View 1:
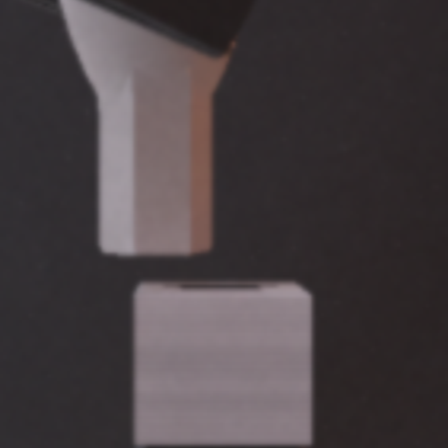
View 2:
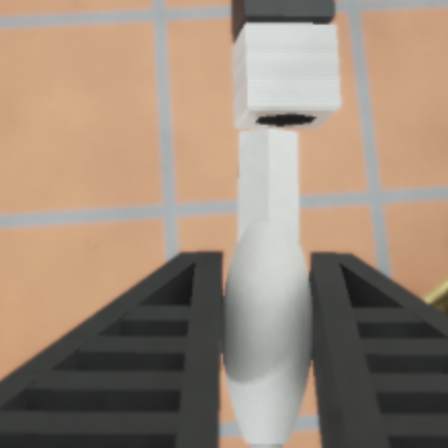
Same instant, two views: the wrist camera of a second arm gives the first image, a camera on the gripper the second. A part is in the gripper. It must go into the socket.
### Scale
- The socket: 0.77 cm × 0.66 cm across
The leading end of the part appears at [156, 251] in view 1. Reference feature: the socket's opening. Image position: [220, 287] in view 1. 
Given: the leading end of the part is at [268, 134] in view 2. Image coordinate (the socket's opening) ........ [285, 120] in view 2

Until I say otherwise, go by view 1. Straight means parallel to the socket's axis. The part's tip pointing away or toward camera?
away
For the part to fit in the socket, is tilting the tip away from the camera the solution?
No
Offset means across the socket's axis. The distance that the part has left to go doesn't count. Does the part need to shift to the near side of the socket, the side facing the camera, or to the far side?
far
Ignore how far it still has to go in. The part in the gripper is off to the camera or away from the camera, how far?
To the camera, 2.9 mm.
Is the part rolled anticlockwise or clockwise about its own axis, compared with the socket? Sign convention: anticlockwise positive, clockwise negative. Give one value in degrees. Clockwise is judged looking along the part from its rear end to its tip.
7
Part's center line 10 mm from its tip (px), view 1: [155, 95]
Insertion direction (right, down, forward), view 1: [0.00, 1.00, 0.01]
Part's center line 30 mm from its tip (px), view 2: [266, 428]
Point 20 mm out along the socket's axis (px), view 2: [292, 302]
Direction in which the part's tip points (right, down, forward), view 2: [0.01, -0.95, 0.31]
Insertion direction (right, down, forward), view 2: [-0.03, -0.96, 0.29]
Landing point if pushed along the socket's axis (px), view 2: [267, 112]
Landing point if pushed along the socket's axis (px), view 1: [156, 289]
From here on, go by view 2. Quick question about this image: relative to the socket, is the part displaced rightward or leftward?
It's displaced leftward.
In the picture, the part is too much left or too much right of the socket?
Too much left
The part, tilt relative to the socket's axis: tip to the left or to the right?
Right
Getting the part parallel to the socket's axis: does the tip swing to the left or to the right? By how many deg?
Left, 2°
